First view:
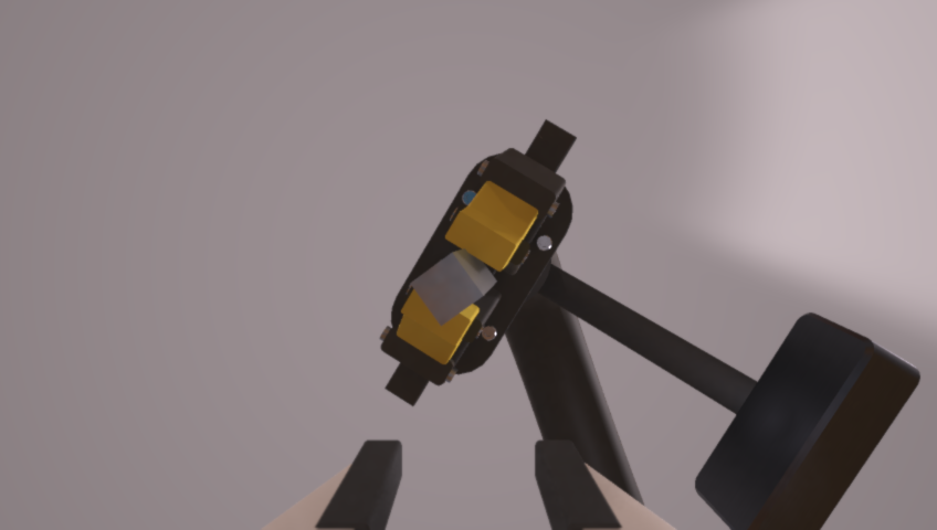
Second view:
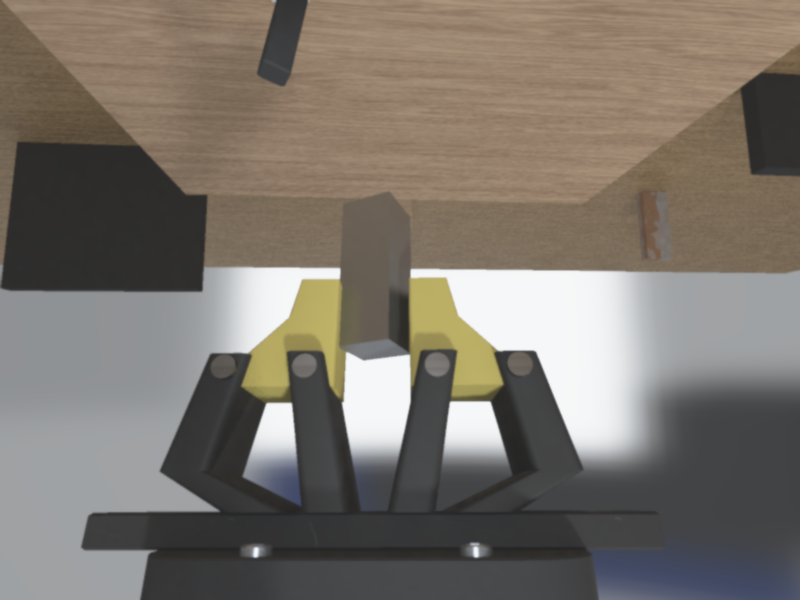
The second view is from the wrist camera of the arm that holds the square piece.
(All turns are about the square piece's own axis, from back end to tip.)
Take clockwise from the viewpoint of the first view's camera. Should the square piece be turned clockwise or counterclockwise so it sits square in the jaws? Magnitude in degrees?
counterclockwise, 23 deg
